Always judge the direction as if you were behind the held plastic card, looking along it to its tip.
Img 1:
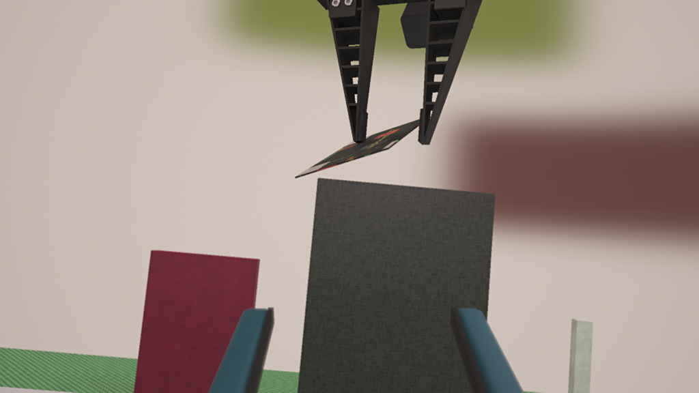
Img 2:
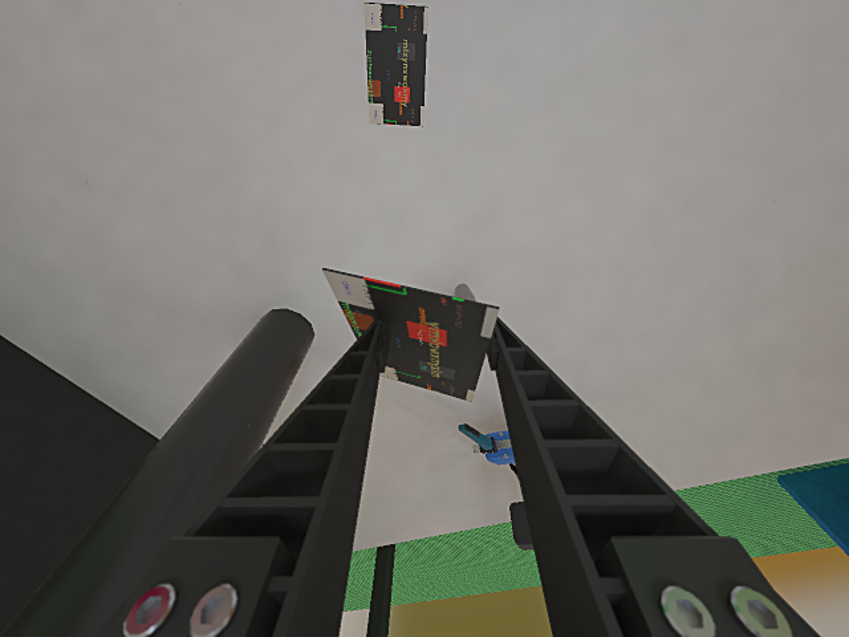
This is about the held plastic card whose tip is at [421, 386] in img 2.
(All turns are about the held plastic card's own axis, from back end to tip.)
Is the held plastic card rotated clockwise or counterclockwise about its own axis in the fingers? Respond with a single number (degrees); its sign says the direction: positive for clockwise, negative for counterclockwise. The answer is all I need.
17.6

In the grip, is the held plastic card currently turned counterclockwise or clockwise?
clockwise
